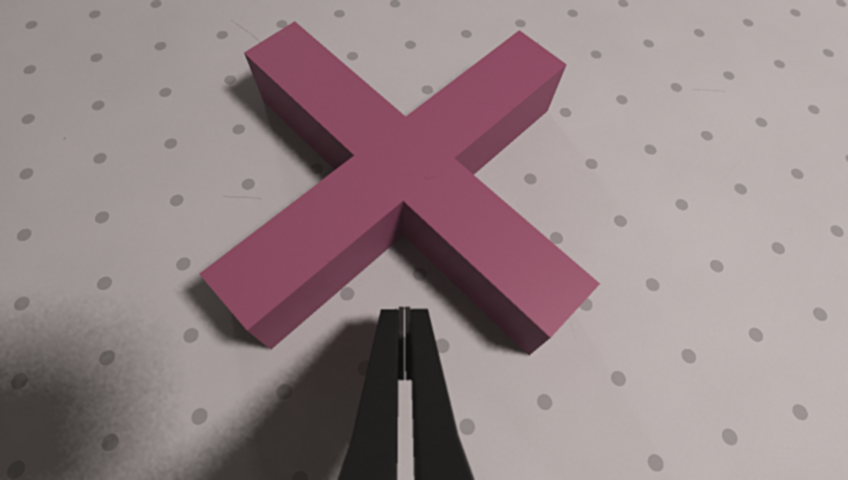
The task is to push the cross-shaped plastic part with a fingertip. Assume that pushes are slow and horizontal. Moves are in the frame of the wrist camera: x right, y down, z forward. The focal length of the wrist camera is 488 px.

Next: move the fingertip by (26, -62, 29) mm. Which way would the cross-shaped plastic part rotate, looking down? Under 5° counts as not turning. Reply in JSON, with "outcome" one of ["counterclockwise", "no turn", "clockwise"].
{"outcome": "counterclockwise"}

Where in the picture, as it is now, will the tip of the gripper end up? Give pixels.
(483, 131)

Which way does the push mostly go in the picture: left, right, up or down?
up

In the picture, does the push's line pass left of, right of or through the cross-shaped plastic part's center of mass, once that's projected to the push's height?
Right of it
